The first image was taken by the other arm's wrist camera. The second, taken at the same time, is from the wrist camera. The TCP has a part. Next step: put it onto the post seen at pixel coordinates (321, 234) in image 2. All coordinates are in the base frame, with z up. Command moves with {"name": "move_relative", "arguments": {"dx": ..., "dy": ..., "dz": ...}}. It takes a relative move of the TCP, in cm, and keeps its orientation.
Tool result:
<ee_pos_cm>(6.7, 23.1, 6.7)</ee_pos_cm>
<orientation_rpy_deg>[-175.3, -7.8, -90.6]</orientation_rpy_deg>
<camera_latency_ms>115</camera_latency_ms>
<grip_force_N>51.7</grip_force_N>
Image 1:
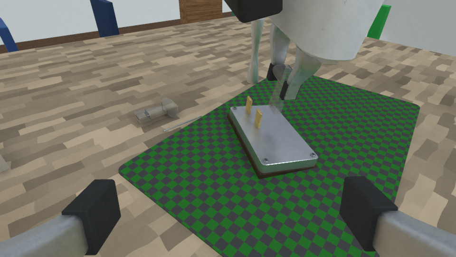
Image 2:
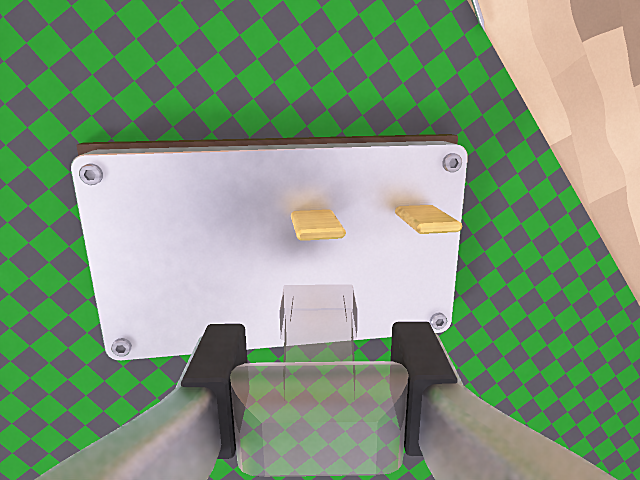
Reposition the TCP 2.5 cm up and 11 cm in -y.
{"name": "move_relative", "arguments": {"dx": 0.0, "dy": -11.0, "dz": 2.5}}
